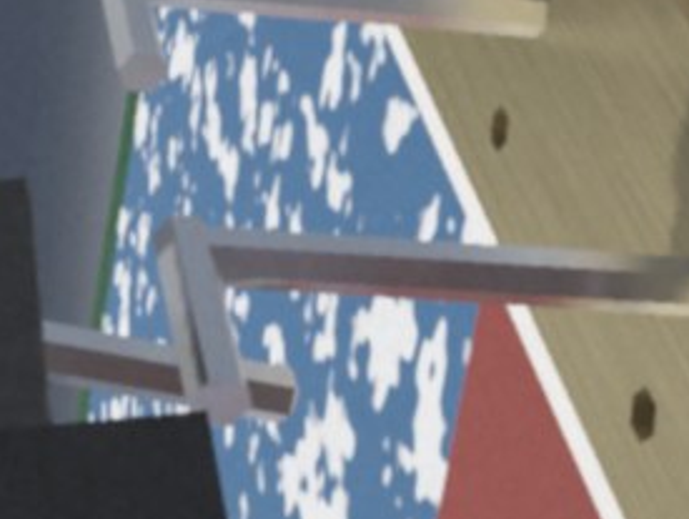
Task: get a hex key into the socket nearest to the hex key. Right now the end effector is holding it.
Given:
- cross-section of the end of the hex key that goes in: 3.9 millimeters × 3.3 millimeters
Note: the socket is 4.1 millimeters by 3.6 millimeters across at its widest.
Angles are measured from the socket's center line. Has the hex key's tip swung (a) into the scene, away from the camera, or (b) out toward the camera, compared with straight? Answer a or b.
a
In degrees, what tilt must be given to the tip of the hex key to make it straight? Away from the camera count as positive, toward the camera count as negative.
-8°
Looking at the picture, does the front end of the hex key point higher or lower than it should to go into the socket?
lower
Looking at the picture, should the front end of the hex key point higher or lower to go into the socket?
higher
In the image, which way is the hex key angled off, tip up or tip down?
Tip down
